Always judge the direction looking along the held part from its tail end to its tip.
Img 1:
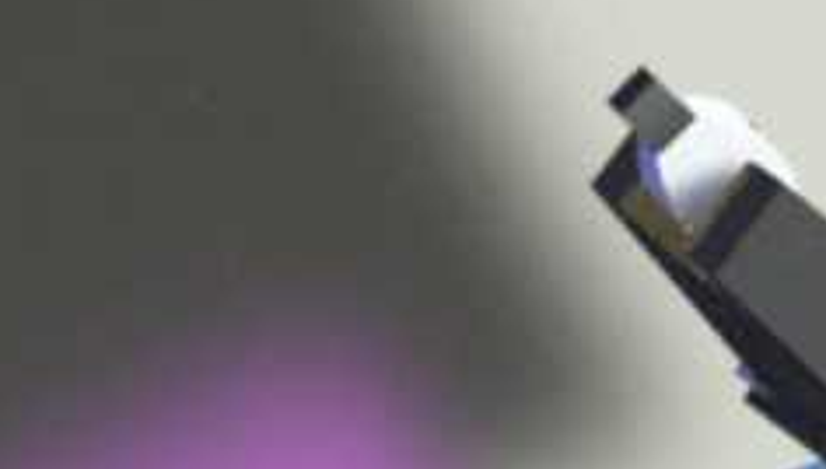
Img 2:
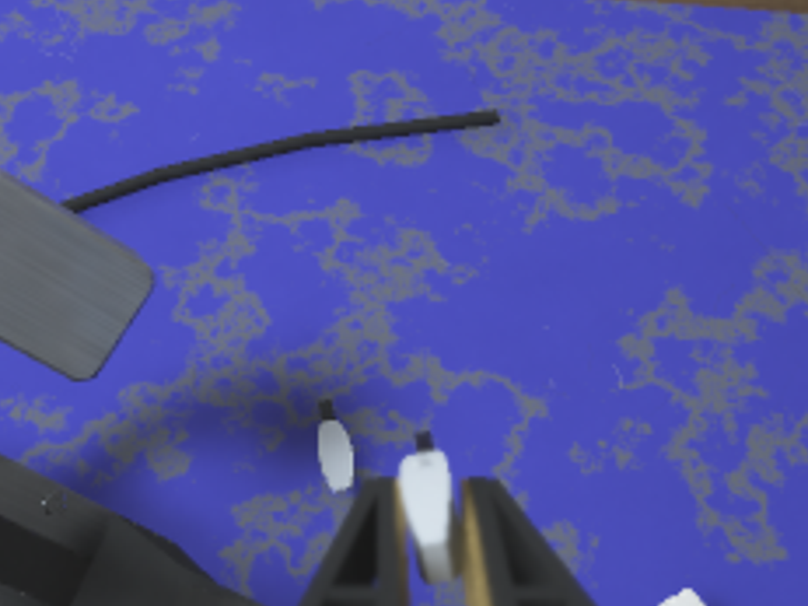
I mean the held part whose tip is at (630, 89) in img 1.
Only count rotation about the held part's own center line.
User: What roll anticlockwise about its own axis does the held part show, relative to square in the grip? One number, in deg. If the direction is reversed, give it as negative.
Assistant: 10.5
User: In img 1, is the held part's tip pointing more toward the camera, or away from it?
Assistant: toward
